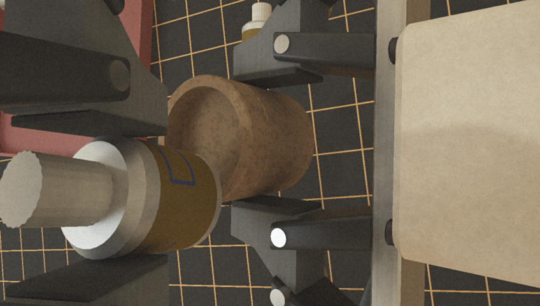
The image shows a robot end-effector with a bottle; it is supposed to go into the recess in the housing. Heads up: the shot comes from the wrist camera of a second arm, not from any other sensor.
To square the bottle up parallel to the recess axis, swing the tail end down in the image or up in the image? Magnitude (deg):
Down, 10 degrees

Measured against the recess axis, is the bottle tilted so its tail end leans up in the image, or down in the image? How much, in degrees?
Up, 10 degrees

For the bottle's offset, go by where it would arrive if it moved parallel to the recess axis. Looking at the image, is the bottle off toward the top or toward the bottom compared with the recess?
It's off toward the bottom of the image.

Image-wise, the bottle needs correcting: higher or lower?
Higher

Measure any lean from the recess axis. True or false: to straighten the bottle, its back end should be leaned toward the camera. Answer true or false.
false

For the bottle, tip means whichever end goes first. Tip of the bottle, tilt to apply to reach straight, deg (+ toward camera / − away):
7°
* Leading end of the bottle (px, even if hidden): (188, 200)
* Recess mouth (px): (199, 139)
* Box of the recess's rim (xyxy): [164, 86, 241, 193]
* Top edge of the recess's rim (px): (196, 86)
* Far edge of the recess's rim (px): (164, 144)
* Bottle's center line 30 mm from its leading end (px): (75, 192)
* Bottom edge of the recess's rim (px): (202, 193)
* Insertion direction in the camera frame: [0.55, 0.00, 0.83]
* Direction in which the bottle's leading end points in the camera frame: [0.45, 0.18, 0.87]
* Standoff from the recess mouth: 4.0 mm
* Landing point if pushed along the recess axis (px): (199, 198)
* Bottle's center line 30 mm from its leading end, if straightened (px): (62, 220)
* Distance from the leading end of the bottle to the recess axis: 15.5 mm
